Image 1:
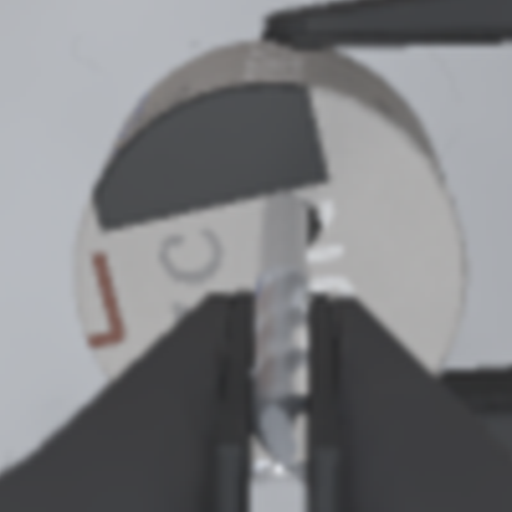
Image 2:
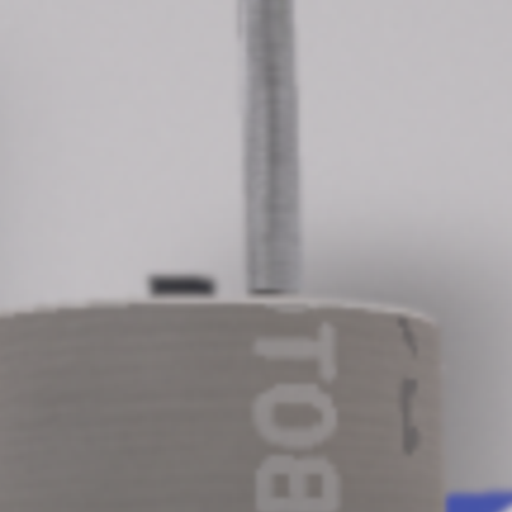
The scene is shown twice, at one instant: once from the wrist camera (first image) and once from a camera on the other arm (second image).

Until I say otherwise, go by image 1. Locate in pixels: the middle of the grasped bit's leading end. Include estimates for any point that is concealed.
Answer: (284, 213)

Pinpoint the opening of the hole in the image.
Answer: (293, 224)

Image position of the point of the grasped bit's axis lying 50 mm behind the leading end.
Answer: (281, 344)

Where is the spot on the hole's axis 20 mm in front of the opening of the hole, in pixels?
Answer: (292, 269)

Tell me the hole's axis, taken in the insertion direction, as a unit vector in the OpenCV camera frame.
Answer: [0.06, -0.24, 0.97]

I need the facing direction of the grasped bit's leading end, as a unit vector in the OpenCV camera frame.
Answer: [0.06, -0.24, 0.97]

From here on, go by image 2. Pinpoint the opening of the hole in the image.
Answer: (254, 325)

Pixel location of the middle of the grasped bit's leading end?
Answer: (274, 298)

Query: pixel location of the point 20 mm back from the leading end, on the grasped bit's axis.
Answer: (267, 65)

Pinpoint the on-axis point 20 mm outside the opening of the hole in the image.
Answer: (247, 89)

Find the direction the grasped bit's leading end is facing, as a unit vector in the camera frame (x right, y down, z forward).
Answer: [0.02, 1.00, -0.01]

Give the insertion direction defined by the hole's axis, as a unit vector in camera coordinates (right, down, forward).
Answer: [0.02, 1.00, -0.01]

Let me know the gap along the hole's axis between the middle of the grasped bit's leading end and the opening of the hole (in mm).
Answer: 2.3 mm

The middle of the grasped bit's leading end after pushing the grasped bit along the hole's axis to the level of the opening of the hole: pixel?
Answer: (275, 326)

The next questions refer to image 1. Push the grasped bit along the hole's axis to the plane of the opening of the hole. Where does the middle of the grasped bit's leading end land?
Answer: (284, 208)

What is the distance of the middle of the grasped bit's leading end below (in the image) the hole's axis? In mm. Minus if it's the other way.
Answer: -1.8

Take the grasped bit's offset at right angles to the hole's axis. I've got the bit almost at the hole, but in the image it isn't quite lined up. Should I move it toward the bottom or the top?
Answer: bottom
